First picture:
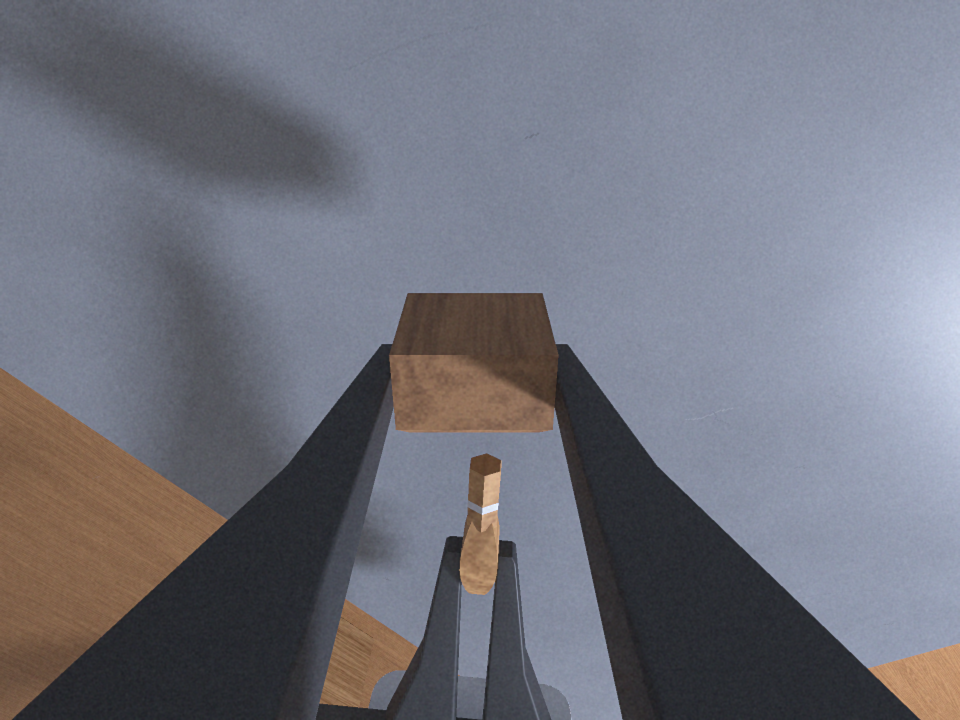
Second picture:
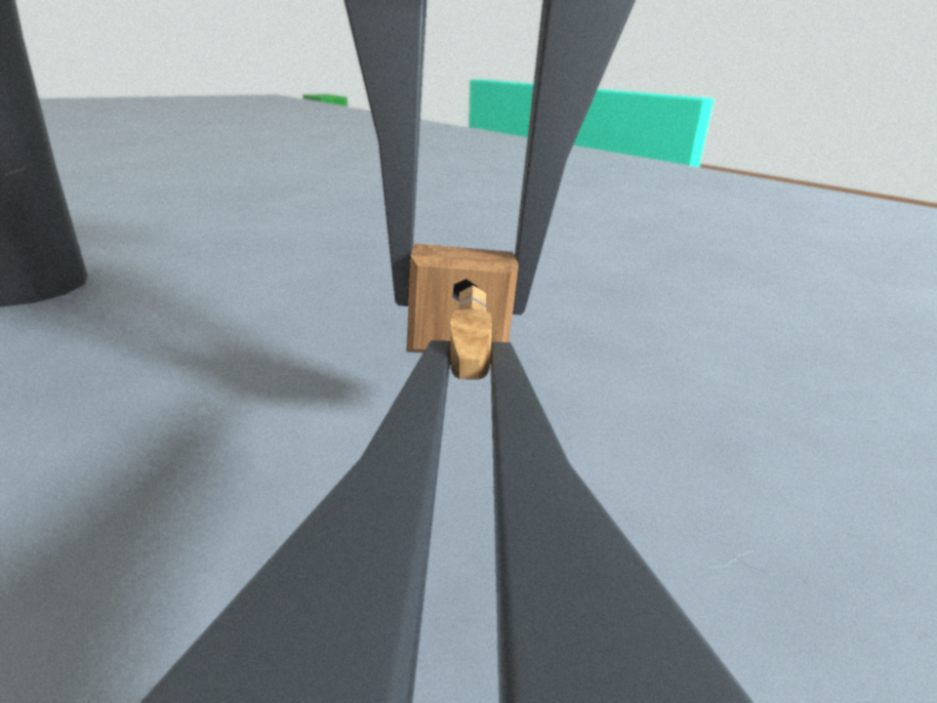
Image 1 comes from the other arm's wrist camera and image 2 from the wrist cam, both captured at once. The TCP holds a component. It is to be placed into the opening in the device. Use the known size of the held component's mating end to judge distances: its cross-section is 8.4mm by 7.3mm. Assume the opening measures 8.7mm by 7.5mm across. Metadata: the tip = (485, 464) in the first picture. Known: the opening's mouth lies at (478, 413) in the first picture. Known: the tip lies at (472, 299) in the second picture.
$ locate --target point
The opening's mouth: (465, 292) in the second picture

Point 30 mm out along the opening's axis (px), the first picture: (478, 513)
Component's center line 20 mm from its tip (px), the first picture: (481, 524)
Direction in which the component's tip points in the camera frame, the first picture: [0.05, -0.85, -0.52]
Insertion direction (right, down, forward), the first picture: [0.00, -0.88, -0.48]
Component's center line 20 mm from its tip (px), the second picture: (471, 326)
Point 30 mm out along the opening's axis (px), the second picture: (467, 325)
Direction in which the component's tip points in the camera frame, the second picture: [0.02, -0.42, 0.91]
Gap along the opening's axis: 13 mm
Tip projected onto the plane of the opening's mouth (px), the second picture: (471, 286)
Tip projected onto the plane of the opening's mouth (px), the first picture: (486, 418)

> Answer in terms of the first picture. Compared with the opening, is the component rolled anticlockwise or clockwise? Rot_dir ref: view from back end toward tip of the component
Anticlockwise

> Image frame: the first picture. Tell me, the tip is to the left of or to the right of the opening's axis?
Right

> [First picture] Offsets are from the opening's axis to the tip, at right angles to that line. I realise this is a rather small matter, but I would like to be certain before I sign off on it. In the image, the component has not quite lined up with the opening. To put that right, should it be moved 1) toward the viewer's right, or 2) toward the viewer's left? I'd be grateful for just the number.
2

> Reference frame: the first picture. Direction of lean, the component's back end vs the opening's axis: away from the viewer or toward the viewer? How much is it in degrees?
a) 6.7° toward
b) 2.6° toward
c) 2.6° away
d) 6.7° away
c

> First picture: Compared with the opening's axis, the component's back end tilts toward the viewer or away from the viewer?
Away

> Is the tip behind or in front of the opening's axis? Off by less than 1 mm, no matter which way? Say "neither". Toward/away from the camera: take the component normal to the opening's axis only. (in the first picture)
In front

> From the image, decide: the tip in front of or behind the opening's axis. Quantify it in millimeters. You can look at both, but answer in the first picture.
2 mm in front

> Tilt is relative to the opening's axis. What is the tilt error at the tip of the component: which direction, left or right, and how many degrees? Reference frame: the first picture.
Right, 2.6°

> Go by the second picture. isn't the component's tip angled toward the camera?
yes

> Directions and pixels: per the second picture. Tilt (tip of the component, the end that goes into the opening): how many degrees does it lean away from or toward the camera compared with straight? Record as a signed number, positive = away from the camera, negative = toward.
-2.1°
